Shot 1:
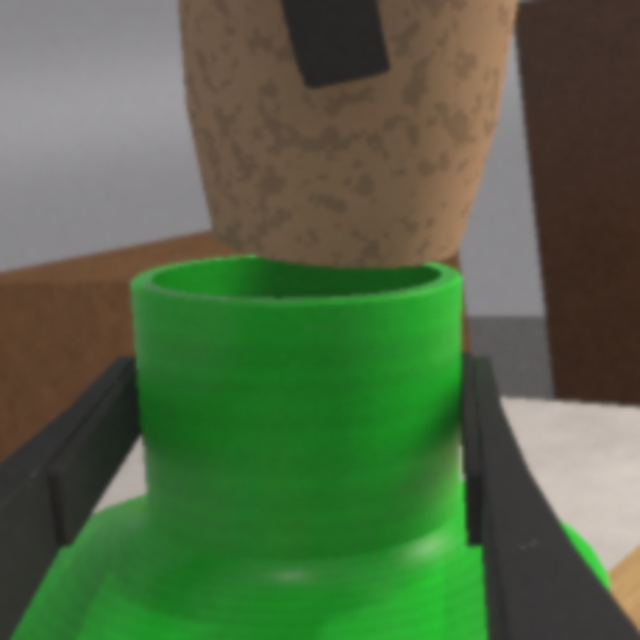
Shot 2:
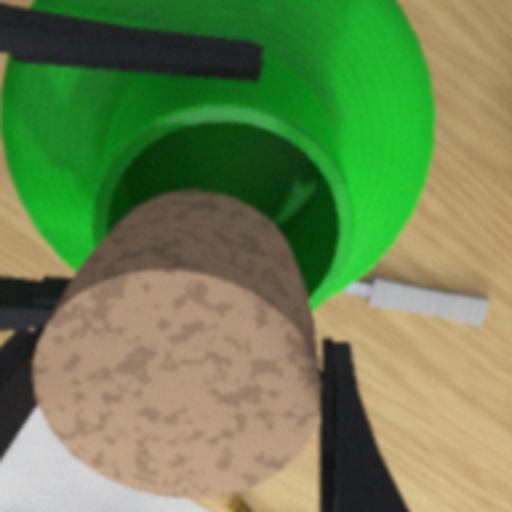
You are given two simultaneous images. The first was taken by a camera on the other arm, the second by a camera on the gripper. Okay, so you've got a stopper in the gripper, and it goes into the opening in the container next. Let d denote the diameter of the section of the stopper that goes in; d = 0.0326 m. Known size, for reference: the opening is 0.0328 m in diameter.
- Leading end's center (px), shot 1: (337, 237)
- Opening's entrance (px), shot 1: (298, 274)
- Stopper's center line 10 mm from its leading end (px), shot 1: (341, 145)
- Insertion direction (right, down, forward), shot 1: [0.00, 0.97, 0.26]
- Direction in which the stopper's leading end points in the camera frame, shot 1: [-0.08, 0.93, 0.35]
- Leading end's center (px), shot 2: (200, 278)
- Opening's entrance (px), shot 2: (224, 233)
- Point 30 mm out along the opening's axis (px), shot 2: (227, 342)
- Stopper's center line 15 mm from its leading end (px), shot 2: (188, 339)
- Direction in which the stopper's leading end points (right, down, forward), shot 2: [0.01, -0.60, 0.80]
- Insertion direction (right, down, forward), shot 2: [-0.09, -0.54, 0.83]
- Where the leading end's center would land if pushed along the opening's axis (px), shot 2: (200, 263)
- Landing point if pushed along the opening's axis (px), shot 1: (338, 278)
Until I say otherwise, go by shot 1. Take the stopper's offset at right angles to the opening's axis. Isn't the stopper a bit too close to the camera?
Yes
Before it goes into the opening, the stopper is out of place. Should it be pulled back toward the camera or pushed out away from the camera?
Pushed out
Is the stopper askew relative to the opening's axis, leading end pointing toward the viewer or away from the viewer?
Away
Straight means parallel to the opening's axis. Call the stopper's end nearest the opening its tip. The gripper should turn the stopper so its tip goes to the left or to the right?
So the tip goes to the right.
